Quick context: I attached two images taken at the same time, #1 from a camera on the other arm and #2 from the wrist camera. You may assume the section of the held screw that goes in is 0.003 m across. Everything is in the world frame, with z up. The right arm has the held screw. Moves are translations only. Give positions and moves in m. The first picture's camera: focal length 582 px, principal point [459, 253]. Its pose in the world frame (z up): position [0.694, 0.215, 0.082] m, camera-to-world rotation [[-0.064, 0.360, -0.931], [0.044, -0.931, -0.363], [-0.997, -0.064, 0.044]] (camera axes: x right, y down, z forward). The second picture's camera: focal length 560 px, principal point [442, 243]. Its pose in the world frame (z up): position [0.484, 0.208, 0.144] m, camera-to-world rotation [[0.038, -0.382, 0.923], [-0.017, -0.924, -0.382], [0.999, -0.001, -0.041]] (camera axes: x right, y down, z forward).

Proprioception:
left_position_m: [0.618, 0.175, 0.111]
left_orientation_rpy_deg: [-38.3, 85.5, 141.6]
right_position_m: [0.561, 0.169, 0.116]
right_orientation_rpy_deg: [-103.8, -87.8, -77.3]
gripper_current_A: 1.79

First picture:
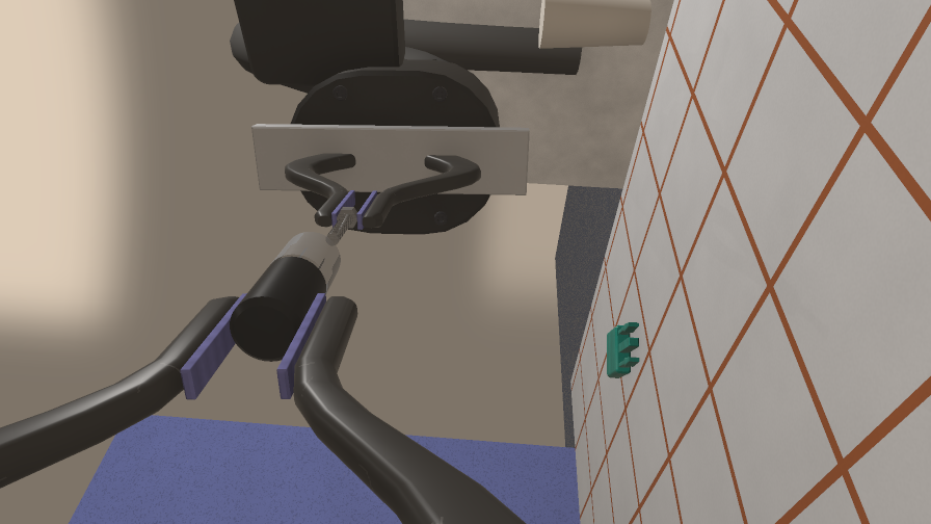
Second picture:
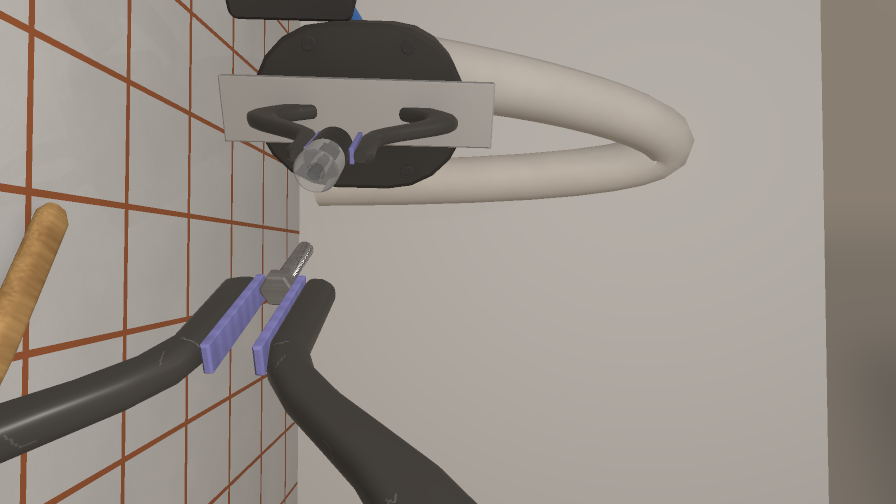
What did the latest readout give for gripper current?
1.79 A
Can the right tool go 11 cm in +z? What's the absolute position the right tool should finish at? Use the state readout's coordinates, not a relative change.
[0.561, 0.169, 0.226]
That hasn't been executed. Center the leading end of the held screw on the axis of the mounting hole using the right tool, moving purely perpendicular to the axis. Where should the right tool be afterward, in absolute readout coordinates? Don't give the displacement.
[0.561, 0.176, 0.113]
